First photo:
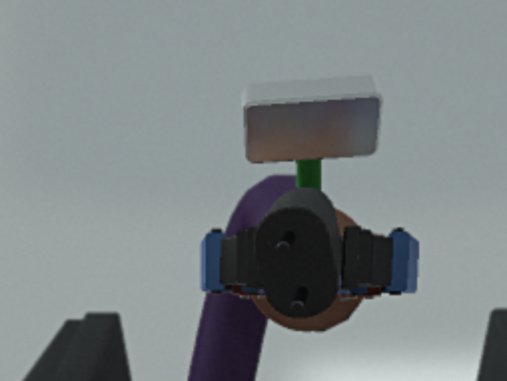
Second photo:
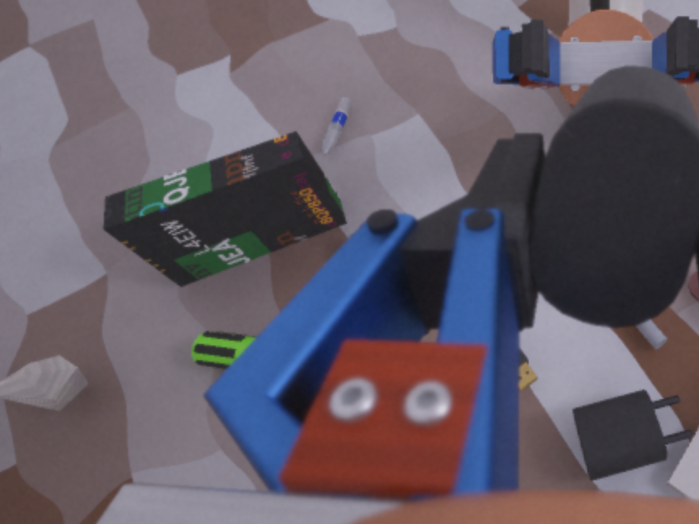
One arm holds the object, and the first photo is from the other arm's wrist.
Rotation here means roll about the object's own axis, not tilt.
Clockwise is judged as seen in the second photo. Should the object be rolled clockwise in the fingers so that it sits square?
no
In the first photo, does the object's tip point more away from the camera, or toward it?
toward
